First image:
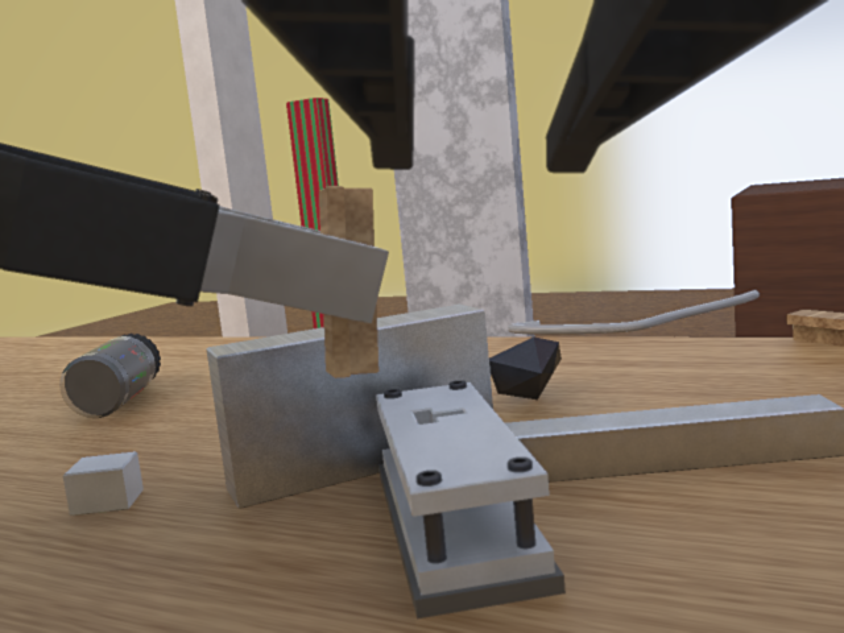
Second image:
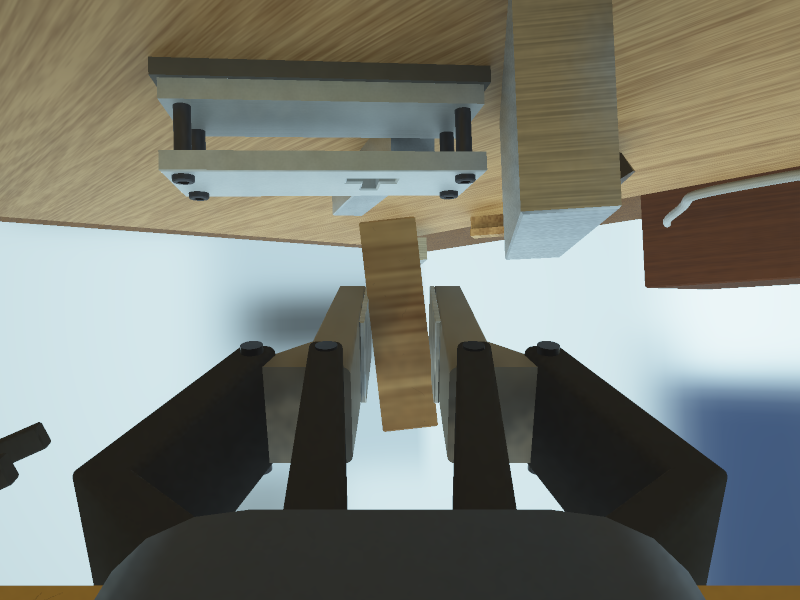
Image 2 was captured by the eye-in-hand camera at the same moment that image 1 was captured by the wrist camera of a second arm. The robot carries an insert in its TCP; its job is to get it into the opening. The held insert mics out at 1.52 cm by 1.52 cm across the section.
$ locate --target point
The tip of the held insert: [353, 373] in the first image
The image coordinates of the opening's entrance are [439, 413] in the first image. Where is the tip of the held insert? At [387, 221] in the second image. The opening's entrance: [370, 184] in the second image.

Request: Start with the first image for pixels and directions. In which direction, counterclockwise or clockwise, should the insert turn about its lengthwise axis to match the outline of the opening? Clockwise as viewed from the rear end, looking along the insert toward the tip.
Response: clockwise

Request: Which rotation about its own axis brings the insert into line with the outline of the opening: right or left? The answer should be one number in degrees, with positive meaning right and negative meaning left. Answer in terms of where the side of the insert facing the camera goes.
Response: -7.9

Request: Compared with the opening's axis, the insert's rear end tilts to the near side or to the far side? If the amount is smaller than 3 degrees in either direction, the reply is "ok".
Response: far side

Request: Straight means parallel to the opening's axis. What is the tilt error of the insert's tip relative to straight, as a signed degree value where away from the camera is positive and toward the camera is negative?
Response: -5.5°

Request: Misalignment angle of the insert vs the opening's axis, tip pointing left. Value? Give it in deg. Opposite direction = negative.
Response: 4.2

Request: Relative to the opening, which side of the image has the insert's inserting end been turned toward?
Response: Left

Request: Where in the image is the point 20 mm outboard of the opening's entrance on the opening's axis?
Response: [433, 352]

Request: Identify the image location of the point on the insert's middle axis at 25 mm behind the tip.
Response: [350, 293]

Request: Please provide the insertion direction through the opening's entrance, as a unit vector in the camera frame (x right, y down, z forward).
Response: [0.10, 0.98, 0.16]

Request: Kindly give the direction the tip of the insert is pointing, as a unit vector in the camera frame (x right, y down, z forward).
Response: [0.03, 1.00, 0.07]

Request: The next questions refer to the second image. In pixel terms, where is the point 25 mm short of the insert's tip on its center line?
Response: [397, 309]

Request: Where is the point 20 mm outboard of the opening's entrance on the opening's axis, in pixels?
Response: [372, 246]

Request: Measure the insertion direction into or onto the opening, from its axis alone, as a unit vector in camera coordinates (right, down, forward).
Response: [-0.03, -1.00, 0.03]

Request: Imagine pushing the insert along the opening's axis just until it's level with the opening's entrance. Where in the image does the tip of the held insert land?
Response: [385, 163]

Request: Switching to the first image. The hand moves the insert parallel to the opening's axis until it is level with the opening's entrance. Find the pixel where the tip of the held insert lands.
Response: [359, 423]
